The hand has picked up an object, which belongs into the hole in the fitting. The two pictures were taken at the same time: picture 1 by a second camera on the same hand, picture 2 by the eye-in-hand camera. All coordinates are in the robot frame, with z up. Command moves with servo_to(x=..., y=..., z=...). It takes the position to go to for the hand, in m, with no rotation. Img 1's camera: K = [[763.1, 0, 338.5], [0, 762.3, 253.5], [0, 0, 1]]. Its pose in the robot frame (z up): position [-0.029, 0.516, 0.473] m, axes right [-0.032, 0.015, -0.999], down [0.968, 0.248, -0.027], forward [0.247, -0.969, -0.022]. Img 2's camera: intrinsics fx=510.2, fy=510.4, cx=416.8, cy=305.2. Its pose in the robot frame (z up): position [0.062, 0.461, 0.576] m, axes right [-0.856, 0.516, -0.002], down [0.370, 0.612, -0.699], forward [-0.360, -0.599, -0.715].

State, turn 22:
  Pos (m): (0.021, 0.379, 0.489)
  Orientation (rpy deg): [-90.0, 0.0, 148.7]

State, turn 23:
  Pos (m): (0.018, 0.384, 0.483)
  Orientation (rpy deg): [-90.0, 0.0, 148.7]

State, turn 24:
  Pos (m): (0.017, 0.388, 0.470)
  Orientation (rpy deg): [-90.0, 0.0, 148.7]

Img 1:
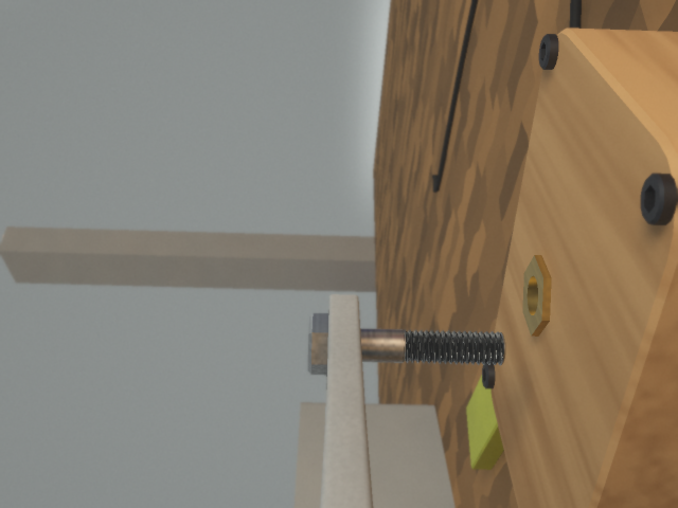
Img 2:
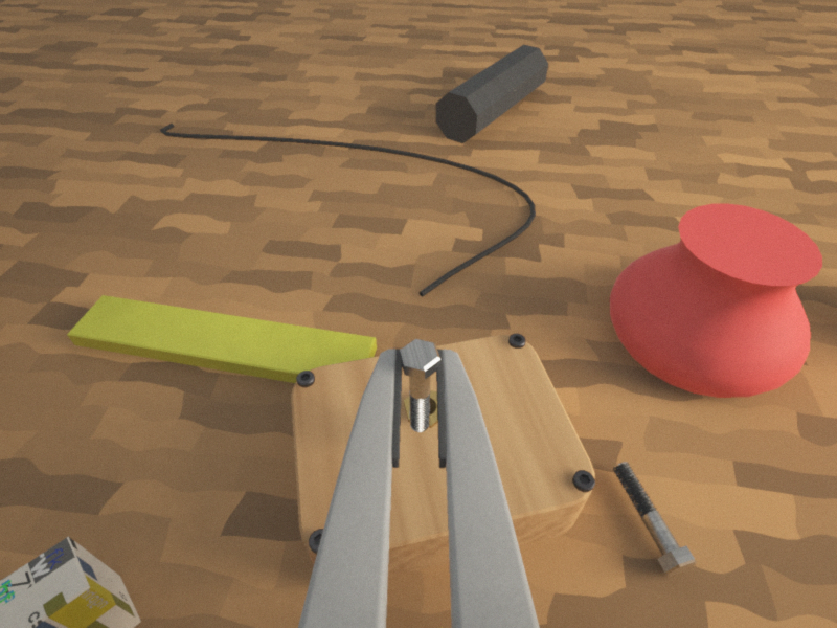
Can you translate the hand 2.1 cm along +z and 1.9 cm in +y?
servo_to(x=0.017, y=0.407, z=0.491)
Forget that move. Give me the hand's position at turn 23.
(0.018, 0.384, 0.483)
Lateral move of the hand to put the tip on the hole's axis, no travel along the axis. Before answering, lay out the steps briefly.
Now at (0.017, 0.388, 0.470)
Move by (-0.007, -0.008, 0.000)
x: 0.017 - 0.007 = 0.010
y: 0.388 - 0.008 = 0.380
z: 0.470 + 0.000 = 0.470
Answer: servo_to(x=0.010, y=0.380, z=0.470)
